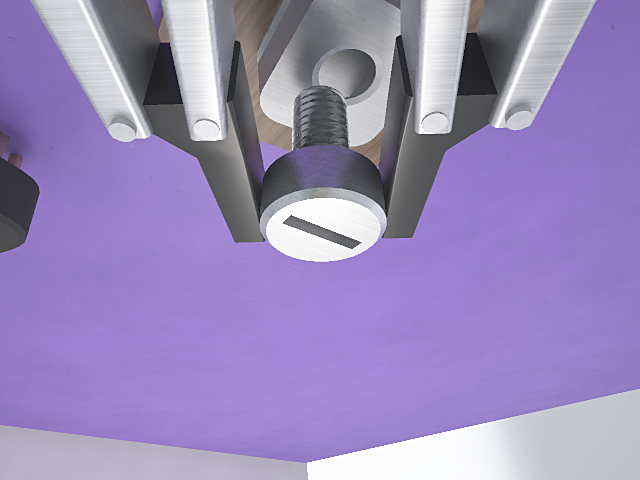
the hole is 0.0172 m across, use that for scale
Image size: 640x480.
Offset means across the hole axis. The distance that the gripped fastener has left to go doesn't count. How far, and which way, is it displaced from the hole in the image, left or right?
10 mm left

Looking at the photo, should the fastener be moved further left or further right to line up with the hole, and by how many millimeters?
Further right, 10 mm

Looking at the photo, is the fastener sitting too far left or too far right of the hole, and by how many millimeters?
Too far left, 10 mm

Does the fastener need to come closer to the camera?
Yes.

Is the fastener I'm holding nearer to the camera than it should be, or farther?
It's farther than it should be.

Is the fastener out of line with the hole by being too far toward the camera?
No

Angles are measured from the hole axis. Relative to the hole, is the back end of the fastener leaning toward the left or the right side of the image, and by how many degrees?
Toward the left side, 6 degrees
